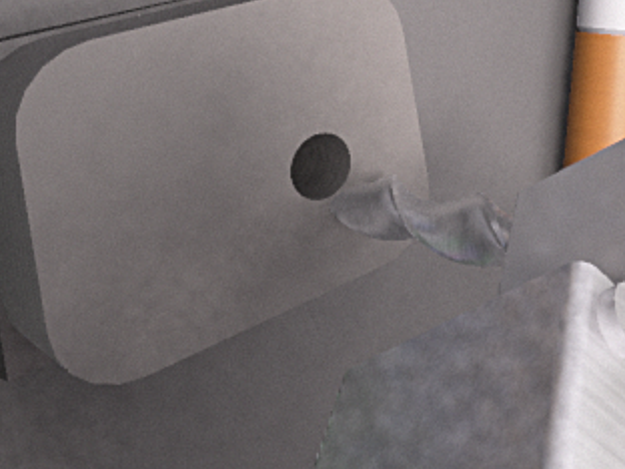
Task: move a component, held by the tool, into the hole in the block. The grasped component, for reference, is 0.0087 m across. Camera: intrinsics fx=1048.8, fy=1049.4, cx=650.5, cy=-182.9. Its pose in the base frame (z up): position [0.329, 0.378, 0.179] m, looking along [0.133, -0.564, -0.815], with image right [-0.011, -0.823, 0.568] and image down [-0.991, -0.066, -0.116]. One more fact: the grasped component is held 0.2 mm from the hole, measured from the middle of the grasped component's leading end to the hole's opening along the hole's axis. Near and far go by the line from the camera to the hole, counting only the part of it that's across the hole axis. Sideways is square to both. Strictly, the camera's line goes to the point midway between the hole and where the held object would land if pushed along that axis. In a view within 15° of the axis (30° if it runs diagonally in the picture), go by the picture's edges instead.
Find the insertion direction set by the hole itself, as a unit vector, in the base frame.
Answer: [-0.03, 0.16, -0.99]
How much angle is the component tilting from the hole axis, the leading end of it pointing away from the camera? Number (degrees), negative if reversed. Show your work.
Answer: Leading end at [356, 199]
30 mm back along its center line: [474, 228]
If it were straight, that would be at [474, 228]
The difference has a component of 0.0 px nearer to the camera
At about 6.44 px/mm, that's 0.0 / 6.44 = 0.0 mm
Its rear end leans asin(0.0 / 30) = 0° that way
Answer: 0
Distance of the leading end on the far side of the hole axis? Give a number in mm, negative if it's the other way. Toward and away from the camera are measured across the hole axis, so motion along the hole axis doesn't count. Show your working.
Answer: Leading end at [356, 199], hole at [321, 166]
Gap along the axis ≈ 0.2 mm
Pushed straight in, it lands at [356, 199]
Its miss has a component of 43.0 px further from the camera
Scale that way ≈ 6.15 px/mm
Offset = 43.0 / 6.15 = 7.0 mm
Answer: +7.0
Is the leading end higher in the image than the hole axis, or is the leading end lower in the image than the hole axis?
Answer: Lower
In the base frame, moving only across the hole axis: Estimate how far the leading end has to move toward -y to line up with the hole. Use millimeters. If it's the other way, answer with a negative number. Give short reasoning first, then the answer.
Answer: Move toward the bottom of the picture ≈ -3.2 mm, along [-0.94, 0.32, 0.08]
Move further from the camera ≈ -7.0 mm, along [-0.33, -0.93, -0.14]
y: -3.2 × 0.32 + -7.0 × -0.93 = 5.5 mm
Answer: -5.5
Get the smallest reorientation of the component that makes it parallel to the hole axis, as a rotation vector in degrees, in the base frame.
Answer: [0, 0, 0]
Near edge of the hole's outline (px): [292, 159]
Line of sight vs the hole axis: 28 deg
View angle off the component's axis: 30 deg
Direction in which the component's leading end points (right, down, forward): [-0.69, 0.14, 0.71]
